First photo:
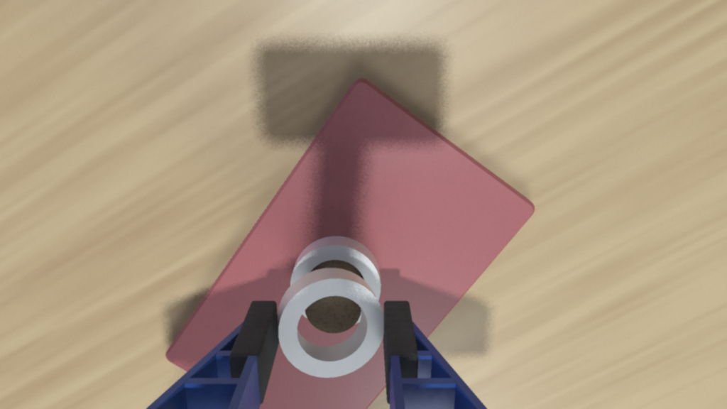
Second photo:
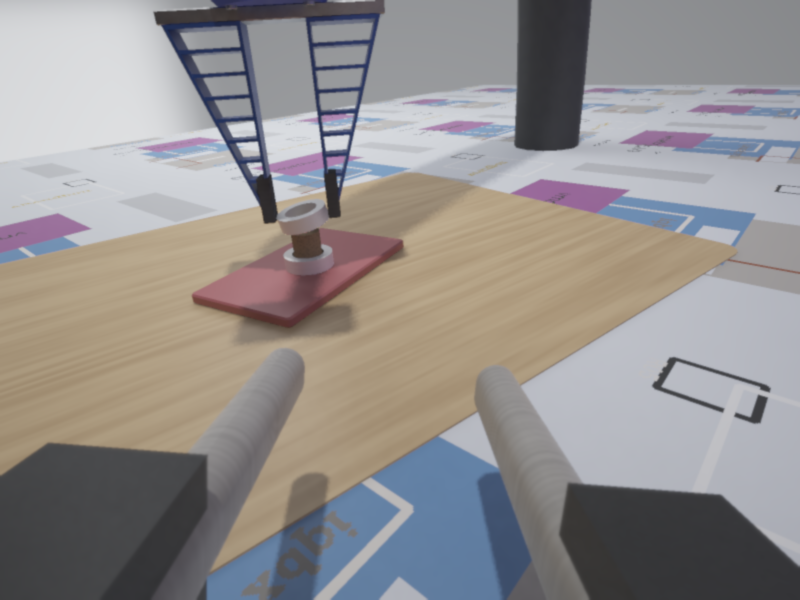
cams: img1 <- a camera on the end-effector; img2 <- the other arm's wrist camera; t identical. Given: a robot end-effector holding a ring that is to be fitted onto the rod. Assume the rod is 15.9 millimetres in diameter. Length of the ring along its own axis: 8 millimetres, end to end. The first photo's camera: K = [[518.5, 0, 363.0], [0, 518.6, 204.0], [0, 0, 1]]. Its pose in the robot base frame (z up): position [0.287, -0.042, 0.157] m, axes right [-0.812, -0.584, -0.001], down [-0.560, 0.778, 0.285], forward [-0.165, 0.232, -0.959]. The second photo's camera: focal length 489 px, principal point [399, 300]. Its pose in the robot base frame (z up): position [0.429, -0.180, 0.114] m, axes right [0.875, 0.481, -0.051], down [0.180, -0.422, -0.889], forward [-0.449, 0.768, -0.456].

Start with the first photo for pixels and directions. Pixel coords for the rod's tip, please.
[333, 308]

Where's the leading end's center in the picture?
[328, 315]

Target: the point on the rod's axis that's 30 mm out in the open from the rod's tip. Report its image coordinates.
[325, 372]

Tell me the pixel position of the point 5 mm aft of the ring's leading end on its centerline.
[330, 323]

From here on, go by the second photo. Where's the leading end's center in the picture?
[305, 223]

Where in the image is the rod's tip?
[304, 230]

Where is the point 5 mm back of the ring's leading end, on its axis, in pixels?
[302, 215]

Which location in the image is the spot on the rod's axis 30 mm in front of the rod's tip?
[296, 176]

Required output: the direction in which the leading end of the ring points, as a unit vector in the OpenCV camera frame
[0.24, 0.82, 0.52]

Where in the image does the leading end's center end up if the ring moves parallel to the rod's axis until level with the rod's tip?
[306, 230]

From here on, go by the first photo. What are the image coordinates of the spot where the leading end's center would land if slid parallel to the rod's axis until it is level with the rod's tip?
[329, 308]

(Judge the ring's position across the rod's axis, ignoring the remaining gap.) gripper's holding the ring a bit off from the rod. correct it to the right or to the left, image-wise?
to the right

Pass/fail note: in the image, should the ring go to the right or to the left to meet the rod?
To the right

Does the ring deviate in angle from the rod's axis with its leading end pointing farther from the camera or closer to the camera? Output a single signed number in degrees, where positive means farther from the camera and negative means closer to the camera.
5.2

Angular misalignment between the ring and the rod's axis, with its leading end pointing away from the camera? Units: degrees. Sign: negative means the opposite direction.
5.2
